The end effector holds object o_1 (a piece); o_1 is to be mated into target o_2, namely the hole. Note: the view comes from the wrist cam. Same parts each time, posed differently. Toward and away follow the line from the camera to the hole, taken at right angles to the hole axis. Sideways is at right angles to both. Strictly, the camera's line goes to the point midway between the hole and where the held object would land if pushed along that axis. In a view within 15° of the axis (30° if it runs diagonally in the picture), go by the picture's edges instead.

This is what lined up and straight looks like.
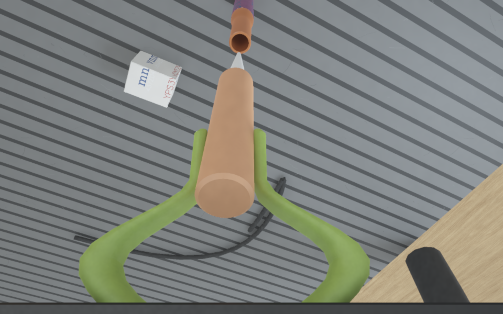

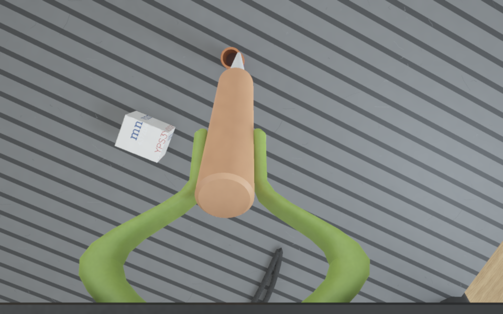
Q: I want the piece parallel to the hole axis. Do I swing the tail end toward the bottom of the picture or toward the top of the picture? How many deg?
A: up, 20 degrees
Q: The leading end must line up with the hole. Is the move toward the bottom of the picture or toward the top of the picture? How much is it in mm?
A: down, 1.1 mm
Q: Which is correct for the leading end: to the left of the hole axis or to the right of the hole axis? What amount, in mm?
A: right, 5.0 mm
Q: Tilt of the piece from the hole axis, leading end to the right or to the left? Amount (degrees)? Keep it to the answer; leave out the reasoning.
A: right, 1 degree
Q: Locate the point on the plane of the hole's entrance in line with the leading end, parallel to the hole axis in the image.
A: x=239, y=56

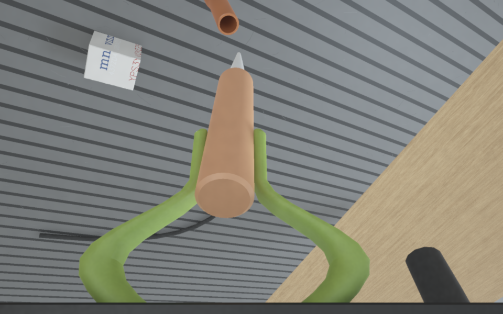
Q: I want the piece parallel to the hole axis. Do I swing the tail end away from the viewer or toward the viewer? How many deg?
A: away, 11 degrees
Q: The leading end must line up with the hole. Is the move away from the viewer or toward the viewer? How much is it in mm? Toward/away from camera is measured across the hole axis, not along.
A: toward, 5.0 mm
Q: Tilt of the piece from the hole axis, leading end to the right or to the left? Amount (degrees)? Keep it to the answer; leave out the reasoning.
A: right, 9 degrees
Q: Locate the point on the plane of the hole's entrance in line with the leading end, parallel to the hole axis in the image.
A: x=229, y=33
